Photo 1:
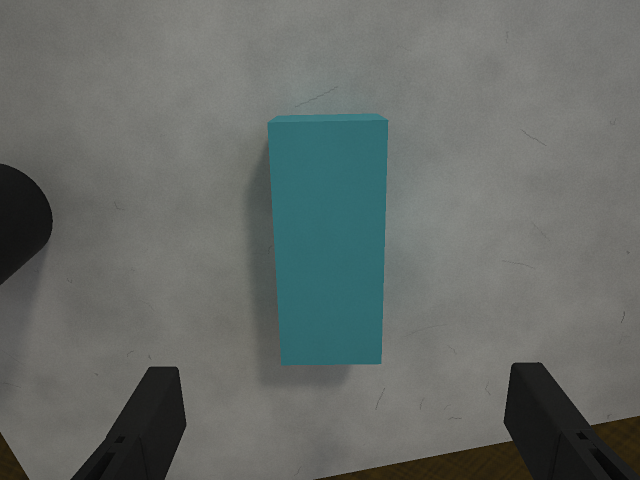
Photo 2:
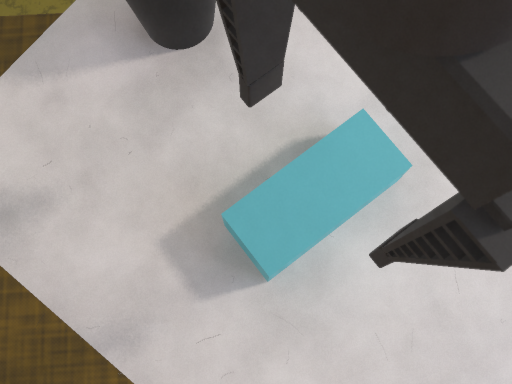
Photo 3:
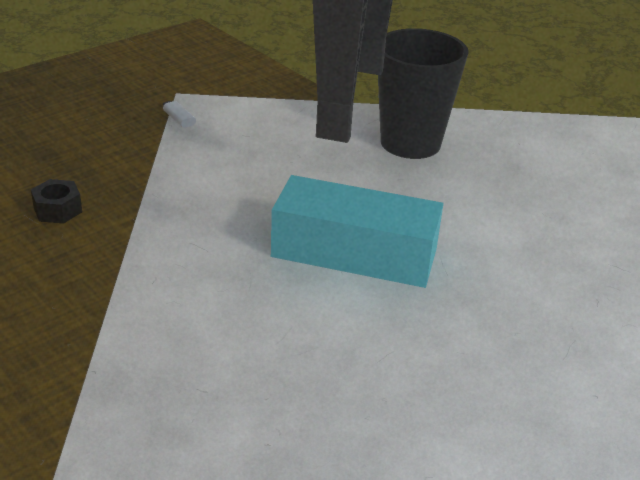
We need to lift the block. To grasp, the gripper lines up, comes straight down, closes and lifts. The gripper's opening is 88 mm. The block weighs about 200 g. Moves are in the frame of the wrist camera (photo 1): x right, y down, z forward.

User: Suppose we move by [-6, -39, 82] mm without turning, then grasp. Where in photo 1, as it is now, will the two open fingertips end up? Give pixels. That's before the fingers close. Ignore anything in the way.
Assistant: [224, 248] and [418, 245]

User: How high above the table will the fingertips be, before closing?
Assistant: 32 mm

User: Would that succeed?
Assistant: Yes
